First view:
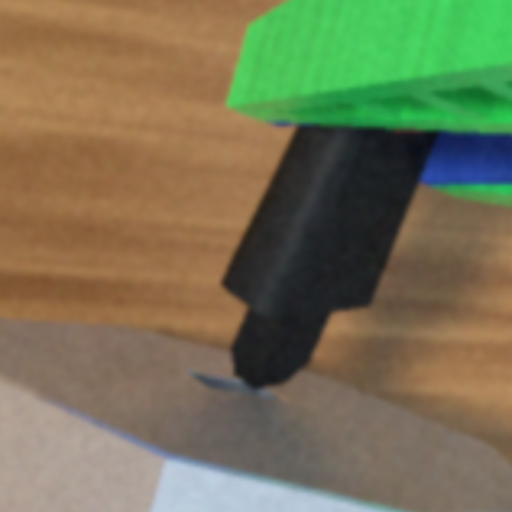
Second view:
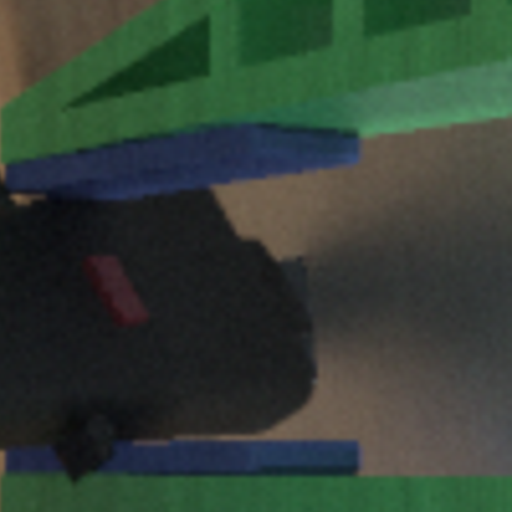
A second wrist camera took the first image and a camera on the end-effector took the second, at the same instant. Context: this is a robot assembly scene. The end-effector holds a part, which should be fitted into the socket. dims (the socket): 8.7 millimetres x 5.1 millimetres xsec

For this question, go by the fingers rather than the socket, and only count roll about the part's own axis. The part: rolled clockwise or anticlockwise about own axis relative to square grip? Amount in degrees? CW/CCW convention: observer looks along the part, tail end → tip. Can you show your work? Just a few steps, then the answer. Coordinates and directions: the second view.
Across its tip, its midline runs from [262, 269] to [296, 328]
Square in the fingers, that would run from [277, 264] to [280, 333]
So it's rolled about 30° anticlockwise
So: 30° anticlockwise
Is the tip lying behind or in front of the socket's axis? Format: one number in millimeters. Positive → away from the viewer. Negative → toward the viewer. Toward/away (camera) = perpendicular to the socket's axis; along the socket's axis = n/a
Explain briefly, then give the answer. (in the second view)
The second view: tip at [279, 298], socket at [281, 321]
The first view: tip at [259, 379], socket at [237, 385]
Let g be the gap along the axis, d the offset away from the second view's camera, and s the offset downward in the second view
s ≈ -1.6 mm
In the second view it looks 0.0 mm out along the axis: 0.64 g + 0.77 d = 0.0
In the first view it looks 1.1 mm out along the axis: 0.98 g + 0.16 d - 0.09 s = 1.1
Solving: g = 1.1 mm, d = -0.9 mm
So: -0.9
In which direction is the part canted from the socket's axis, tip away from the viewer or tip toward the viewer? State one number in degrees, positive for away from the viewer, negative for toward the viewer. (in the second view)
15
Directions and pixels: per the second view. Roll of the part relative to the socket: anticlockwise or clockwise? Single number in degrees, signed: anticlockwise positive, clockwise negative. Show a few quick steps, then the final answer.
Across its tip, its midline runs from [262, 269] to [296, 328]
Matched to the socket, that would run from [275, 264] to [283, 333]
So it's rolled about 25° anticlockwise
So: 25
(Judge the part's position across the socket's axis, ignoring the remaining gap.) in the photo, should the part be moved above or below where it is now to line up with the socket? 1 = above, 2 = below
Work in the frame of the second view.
2
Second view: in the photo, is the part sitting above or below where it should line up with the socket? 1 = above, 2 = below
1
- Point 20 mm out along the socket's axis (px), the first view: [296, 182]
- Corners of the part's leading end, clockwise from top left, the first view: [234, 375], [265, 369], [284, 383], [254, 390]
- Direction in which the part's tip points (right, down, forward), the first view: [-0.40, 0.87, 0.29]
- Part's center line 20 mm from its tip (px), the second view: [147, 313]
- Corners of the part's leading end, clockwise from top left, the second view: [248, 279], [276, 259], [310, 318], [282, 338]
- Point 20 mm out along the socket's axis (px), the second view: [85, 339]
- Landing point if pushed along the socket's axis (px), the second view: [289, 298]
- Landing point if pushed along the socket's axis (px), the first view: [256, 391]
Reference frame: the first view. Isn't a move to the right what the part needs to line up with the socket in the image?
No
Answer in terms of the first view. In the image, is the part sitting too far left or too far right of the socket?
Right
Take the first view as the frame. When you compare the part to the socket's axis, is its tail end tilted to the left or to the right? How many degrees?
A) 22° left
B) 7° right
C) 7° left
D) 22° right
B
